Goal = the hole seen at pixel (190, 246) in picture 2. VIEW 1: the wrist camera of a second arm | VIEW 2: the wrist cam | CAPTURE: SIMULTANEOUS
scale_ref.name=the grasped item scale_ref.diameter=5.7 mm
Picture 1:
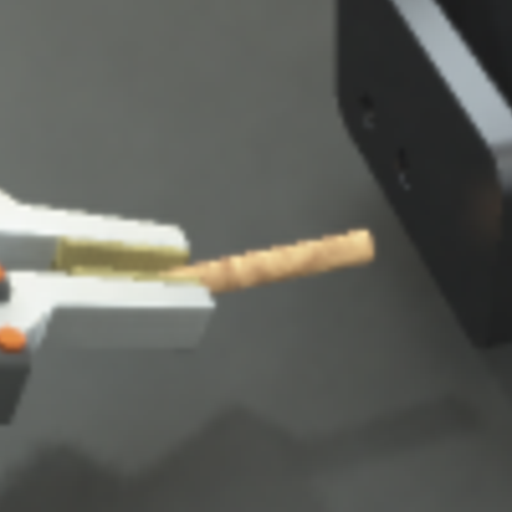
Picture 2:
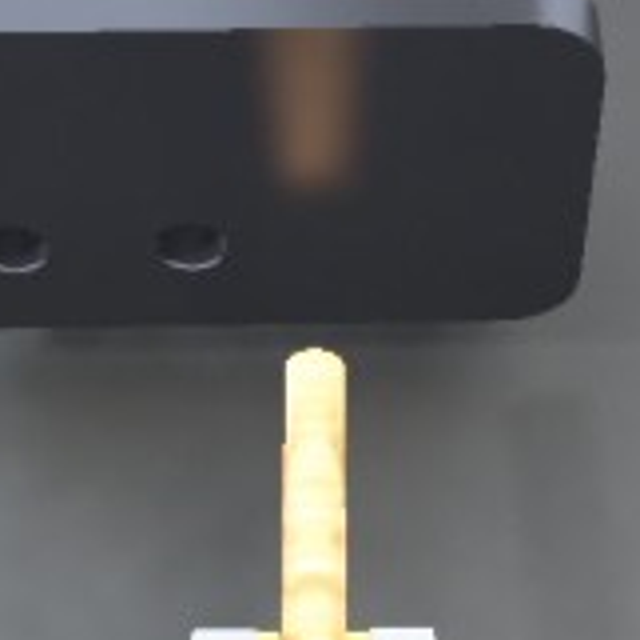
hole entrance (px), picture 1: [403, 168]
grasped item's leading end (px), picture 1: [367, 246]
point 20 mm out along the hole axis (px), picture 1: [300, 192]
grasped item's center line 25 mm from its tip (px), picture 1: [233, 274]
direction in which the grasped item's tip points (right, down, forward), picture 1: [0.94, -0.22, 0.26]
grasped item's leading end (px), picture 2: [314, 368]
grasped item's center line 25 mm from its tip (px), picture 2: [314, 585]
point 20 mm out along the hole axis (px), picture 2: [183, 411]
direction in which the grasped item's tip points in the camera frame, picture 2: [-0.01, -0.76, 0.65]
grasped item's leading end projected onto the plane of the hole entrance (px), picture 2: [314, 275]
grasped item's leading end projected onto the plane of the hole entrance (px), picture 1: [427, 232]
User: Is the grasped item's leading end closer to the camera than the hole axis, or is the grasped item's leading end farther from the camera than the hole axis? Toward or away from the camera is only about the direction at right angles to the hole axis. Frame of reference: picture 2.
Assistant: farther
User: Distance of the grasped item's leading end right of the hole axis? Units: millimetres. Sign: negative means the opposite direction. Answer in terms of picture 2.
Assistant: +12.7
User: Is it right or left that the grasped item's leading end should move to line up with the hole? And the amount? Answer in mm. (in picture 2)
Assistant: left, 12.7 mm
